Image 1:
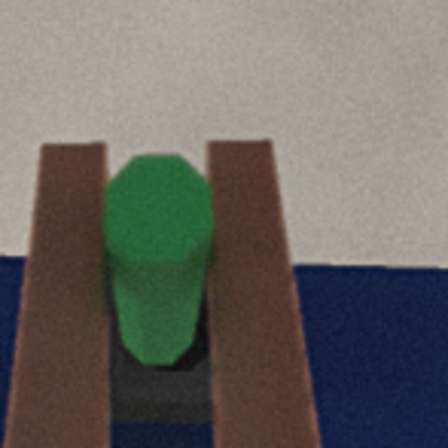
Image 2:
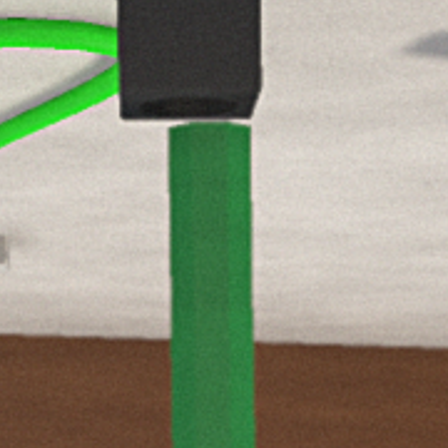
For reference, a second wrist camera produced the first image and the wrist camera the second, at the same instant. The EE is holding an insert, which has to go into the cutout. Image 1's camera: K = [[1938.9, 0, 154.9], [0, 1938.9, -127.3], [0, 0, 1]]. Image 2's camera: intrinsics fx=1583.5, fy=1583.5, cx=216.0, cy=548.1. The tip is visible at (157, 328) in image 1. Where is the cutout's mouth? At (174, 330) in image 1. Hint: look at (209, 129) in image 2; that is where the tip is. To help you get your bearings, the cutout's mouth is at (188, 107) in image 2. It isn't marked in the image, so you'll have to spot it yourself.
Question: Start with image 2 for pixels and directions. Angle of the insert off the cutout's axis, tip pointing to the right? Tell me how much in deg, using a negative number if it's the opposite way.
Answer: +0.2

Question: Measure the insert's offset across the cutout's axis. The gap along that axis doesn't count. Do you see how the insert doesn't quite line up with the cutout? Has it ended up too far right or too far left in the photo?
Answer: It's ended up too far right.

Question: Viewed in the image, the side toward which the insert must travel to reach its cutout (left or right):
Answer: Left
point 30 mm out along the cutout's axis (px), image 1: (176, 299)
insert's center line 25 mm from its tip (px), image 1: (157, 302)
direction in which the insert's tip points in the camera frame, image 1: [0.00, 0.33, 0.95]
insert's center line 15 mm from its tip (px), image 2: (211, 289)
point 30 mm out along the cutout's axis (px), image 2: (194, 425)
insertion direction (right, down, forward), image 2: [-0.02, -1.00, -0.07]
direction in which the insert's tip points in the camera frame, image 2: [-0.01, -1.00, -0.07]
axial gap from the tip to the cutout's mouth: 2.1 mm
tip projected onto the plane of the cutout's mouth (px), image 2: (209, 107)
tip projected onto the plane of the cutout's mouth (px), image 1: (157, 330)
